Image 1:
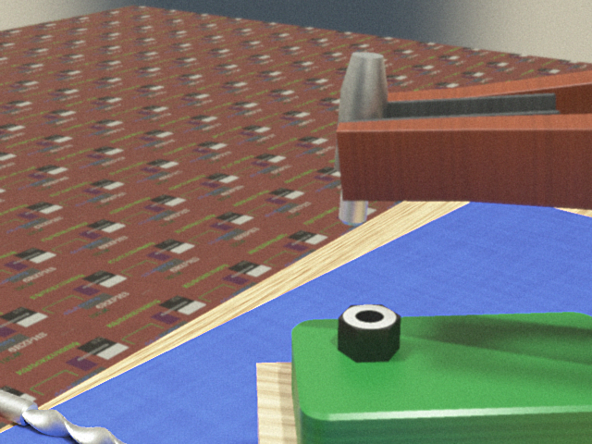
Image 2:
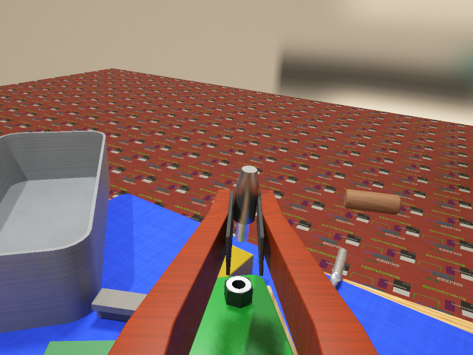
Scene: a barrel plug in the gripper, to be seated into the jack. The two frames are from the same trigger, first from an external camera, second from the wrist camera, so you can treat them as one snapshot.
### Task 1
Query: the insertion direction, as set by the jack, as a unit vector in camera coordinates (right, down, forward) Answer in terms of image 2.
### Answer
[-0.05, 0.91, 0.42]
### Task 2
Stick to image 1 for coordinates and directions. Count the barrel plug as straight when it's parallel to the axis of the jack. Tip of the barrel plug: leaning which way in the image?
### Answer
Left
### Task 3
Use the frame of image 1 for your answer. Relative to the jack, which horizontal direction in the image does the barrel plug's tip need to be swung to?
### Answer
Right
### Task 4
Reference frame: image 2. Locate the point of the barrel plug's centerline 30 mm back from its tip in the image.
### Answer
[248, 177]
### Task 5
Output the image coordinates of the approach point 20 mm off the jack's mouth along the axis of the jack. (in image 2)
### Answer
[241, 246]
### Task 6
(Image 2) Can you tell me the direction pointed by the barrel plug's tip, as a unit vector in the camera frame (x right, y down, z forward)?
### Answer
[-0.09, 0.88, 0.47]
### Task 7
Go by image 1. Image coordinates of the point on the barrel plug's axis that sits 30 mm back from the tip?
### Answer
[366, 73]
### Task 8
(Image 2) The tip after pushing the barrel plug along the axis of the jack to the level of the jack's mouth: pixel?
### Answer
[238, 278]
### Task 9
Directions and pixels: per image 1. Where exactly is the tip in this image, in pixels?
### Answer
[352, 222]
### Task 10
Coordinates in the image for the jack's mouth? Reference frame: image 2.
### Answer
[238, 284]
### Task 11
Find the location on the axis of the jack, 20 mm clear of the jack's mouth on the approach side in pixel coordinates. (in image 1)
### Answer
[371, 226]
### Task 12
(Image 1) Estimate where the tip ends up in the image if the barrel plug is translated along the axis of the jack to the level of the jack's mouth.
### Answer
[350, 315]
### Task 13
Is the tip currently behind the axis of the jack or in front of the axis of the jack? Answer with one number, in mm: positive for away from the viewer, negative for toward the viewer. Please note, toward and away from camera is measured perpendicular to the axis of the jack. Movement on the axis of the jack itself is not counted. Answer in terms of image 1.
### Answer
0
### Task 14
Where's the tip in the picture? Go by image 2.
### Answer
[241, 239]
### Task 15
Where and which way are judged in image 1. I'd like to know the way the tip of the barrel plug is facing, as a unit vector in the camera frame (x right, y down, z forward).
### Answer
[-0.07, 0.94, 0.34]
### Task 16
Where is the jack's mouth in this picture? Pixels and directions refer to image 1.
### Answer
[369, 316]
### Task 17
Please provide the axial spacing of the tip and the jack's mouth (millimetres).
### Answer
21 mm
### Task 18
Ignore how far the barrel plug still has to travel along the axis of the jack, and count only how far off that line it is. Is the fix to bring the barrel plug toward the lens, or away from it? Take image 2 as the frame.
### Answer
Toward the lens, 4 mm.
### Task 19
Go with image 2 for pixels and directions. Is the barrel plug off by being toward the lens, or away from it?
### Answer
Away from the lens, 4 mm.
